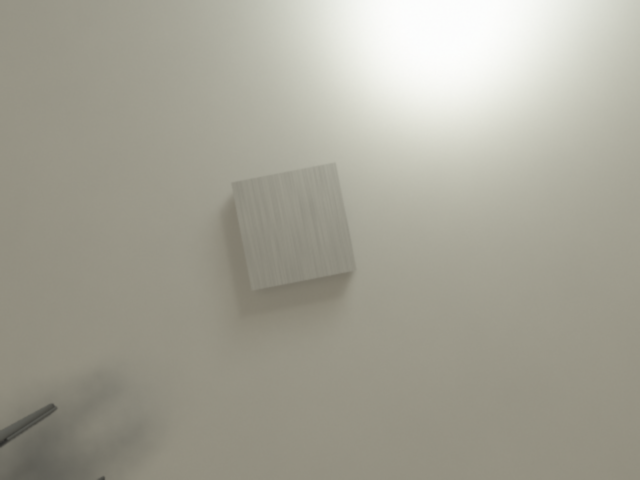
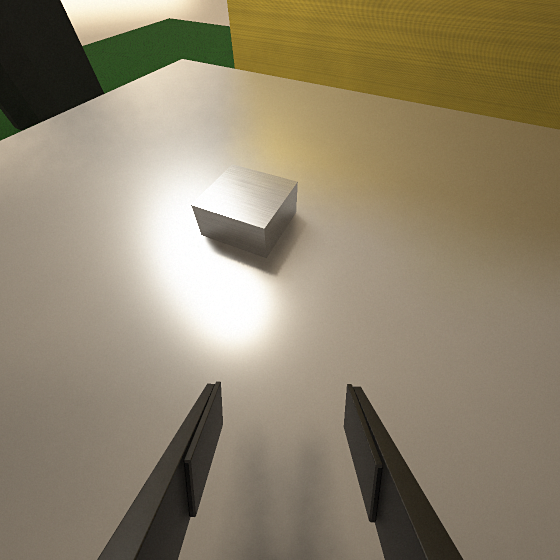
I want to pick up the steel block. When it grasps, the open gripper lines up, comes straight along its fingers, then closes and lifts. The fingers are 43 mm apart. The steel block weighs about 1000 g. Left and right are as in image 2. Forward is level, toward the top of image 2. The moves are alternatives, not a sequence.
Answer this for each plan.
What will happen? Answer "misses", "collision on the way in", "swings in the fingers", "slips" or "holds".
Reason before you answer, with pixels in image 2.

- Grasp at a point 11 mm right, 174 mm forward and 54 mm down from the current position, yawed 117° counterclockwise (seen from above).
Open fingertips: (283, 192) and (306, 220)
Their height above the table: 11 mm
Way in: clear.
The fingers overlap it by 12 mm from their tips.
They meet a corner or a slope.
That's too steep for friction to hold.
Answer: slips

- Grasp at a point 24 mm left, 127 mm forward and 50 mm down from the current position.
Open fingertips: (223, 241) and (278, 241)
Their height above the table: 15 mm
Way in: clear.
The fingers overlap it by 13 mm from their tips.
They meet a corner or a slope.
That's too steep for friction to hold.
Answer: slips
